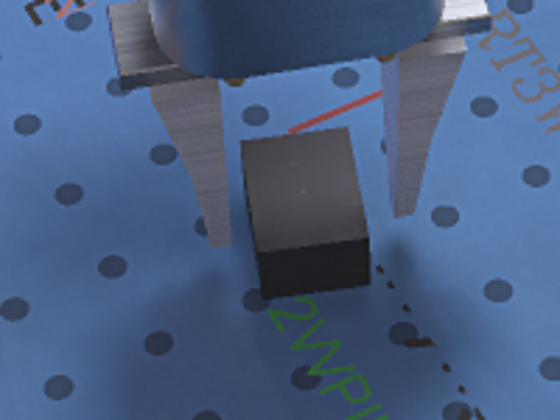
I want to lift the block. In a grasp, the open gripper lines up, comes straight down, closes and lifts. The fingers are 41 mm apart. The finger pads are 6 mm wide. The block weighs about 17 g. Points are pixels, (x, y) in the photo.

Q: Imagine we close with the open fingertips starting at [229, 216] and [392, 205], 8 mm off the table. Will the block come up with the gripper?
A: Yes.
